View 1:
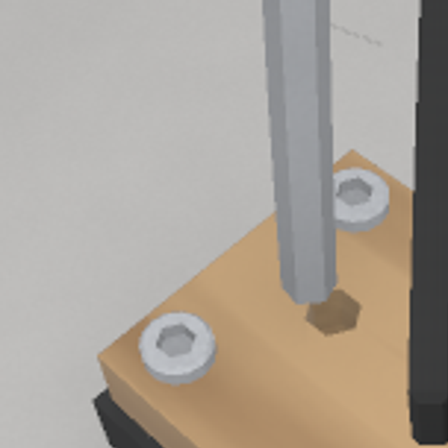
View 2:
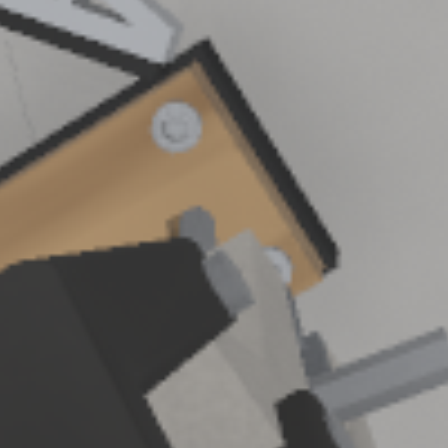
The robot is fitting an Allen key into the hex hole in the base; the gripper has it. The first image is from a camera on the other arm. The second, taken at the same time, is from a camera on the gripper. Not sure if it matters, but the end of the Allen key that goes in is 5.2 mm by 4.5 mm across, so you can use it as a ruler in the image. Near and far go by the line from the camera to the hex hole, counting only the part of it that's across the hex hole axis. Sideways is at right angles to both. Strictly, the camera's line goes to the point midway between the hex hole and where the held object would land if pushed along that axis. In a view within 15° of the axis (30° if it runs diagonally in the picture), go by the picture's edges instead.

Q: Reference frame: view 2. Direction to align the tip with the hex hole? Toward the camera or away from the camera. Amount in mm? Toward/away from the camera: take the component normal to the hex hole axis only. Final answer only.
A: away, 2.4 mm

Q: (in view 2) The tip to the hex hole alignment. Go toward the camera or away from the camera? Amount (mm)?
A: away, 2.4 mm

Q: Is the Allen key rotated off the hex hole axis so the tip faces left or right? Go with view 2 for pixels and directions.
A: left

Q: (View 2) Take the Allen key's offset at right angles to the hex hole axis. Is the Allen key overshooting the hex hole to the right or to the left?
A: right

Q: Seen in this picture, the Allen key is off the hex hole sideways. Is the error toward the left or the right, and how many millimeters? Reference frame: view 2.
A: Toward the right, 1.1 mm

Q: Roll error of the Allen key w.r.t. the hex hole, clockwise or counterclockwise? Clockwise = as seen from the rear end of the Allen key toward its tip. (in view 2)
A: clockwise

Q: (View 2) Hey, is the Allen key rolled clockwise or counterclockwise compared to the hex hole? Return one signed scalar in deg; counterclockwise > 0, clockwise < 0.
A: -10
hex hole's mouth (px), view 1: (333, 312)
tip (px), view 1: (309, 287)
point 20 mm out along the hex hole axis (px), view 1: (325, 174)
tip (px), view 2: (196, 222)
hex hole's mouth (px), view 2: (183, 230)
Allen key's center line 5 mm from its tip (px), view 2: (197, 233)
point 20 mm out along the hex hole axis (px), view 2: (164, 272)
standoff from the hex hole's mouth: 1.9 mm
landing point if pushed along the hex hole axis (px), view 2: (197, 218)
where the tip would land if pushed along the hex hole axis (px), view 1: (310, 299)

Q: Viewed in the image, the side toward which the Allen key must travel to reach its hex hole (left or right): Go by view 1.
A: Right
